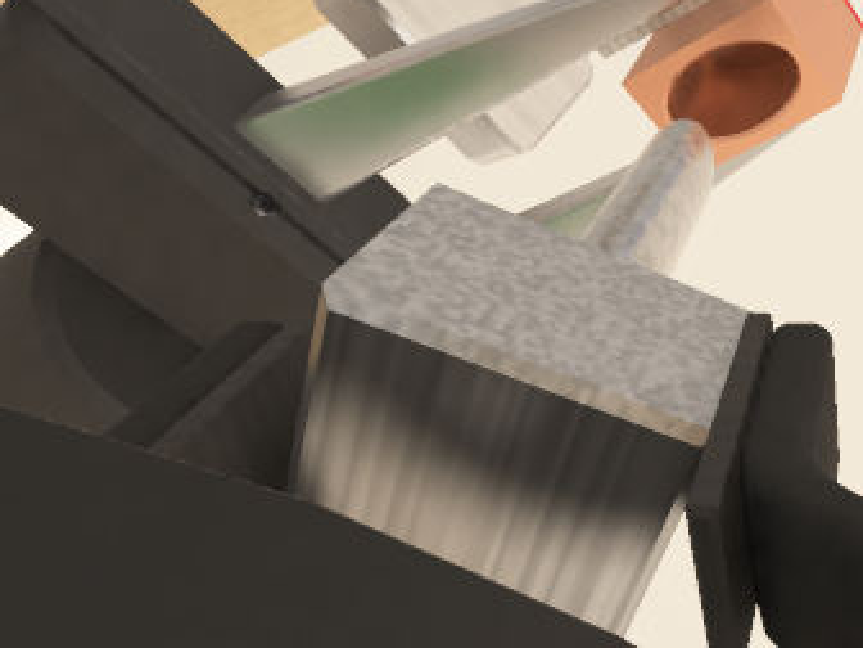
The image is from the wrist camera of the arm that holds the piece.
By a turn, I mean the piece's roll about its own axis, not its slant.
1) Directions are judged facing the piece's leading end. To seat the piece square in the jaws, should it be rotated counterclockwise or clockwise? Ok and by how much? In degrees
Clockwise, 26.1°
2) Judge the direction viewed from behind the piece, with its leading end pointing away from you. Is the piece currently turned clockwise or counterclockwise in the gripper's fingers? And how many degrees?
Clockwise, 26.1°
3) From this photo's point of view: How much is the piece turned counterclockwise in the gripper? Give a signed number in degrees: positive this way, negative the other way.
-26.1
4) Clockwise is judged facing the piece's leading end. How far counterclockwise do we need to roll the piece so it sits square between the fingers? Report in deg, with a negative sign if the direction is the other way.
-26.1
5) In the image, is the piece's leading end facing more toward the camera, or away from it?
Away
